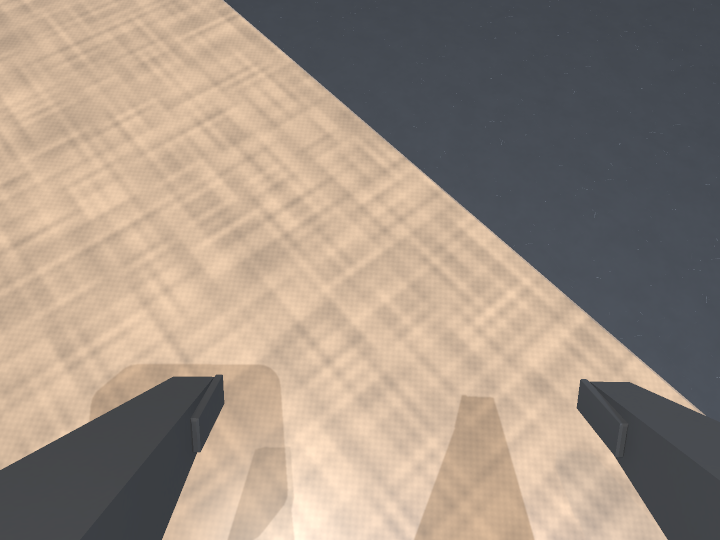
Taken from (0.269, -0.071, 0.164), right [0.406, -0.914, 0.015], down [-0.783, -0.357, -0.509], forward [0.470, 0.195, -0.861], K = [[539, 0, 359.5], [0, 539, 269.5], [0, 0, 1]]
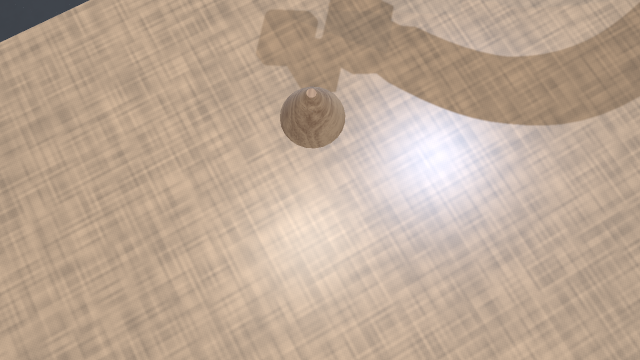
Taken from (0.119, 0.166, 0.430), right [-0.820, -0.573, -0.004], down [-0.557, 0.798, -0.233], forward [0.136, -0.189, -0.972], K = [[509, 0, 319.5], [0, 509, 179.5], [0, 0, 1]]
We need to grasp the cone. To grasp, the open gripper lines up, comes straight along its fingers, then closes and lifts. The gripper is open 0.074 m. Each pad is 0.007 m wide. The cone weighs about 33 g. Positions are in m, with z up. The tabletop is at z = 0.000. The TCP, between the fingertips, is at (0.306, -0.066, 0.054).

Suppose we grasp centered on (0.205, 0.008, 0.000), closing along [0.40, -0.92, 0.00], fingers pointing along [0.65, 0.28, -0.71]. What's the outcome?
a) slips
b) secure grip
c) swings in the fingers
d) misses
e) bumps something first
e
